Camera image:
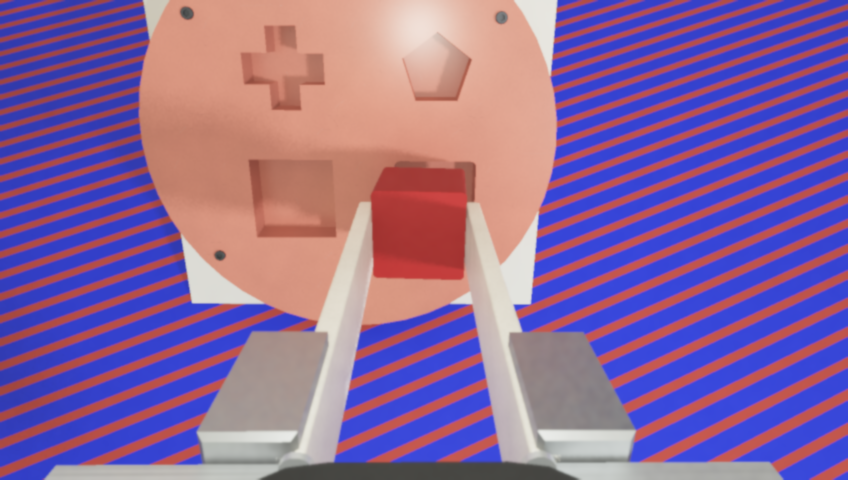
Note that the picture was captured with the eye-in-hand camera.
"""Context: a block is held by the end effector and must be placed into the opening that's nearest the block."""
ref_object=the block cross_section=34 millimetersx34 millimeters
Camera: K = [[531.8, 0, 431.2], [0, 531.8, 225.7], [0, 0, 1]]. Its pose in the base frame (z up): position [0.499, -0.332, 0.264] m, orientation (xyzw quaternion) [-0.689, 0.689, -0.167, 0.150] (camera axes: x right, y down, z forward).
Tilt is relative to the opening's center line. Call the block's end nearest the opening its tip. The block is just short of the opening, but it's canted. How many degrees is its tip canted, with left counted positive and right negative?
-3°
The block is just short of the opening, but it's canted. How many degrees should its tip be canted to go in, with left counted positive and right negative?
+3°
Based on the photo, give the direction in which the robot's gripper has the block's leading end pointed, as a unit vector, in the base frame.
[0.72, -0.06, -0.69]
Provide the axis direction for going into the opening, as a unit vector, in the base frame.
[0.72, 0.00, -0.69]
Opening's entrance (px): [434, 200]
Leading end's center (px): [423, 206]
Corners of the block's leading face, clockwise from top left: [382, 166], [464, 168], [462, 245], [383, 243]
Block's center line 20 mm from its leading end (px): [420, 223]
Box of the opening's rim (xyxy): [394, 161, 476, 237]
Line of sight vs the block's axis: 19 degrees
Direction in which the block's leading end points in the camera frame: [0.04, -0.35, 0.94]
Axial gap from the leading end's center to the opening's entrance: 8.7 mm
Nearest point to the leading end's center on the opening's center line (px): [435, 206]
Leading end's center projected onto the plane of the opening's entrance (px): [423, 200]
